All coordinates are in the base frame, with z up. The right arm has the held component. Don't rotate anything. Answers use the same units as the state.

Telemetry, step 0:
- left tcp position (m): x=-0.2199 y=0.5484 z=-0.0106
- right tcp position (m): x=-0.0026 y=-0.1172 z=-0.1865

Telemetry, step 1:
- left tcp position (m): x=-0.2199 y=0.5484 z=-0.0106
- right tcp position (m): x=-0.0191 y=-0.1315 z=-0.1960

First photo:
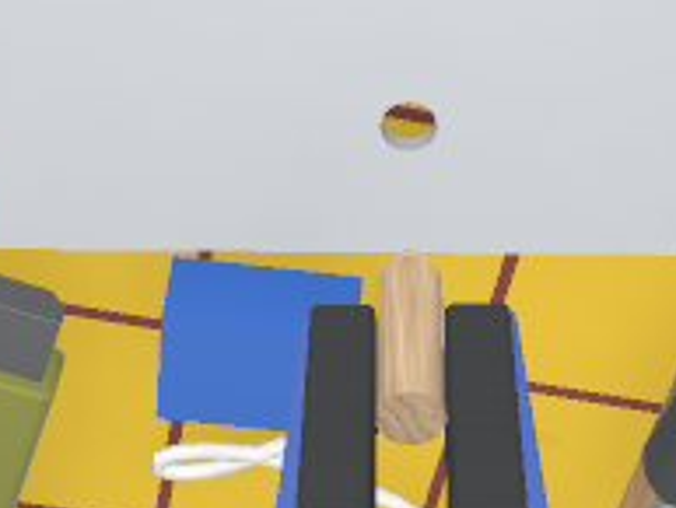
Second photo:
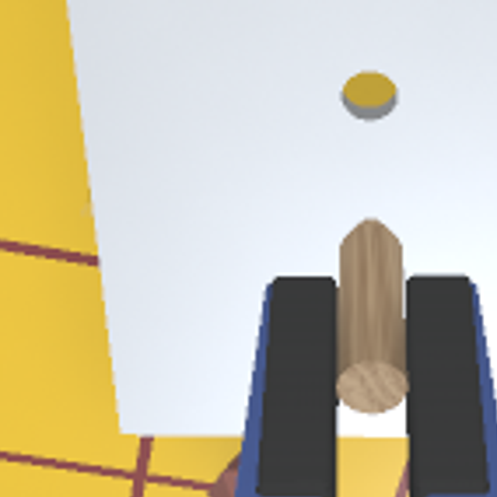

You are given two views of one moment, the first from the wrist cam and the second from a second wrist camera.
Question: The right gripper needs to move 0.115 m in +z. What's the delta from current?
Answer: x=0.0000 y=0.0000 z=0.1150
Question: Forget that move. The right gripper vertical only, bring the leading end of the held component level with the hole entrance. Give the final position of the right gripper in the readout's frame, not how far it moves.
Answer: x=-0.0191 y=-0.1315 z=-0.2281
